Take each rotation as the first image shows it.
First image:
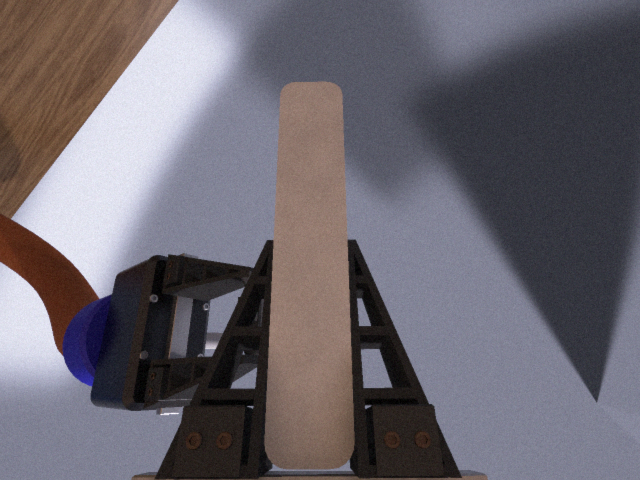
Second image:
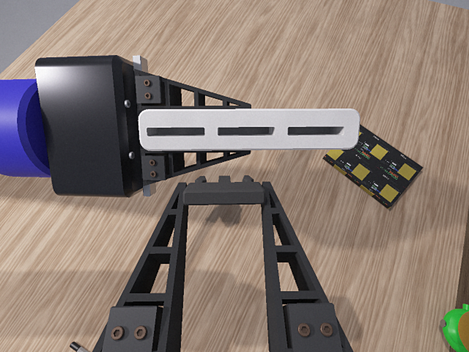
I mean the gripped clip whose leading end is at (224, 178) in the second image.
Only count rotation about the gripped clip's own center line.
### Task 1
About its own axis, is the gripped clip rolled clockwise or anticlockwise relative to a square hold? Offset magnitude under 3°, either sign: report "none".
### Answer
none
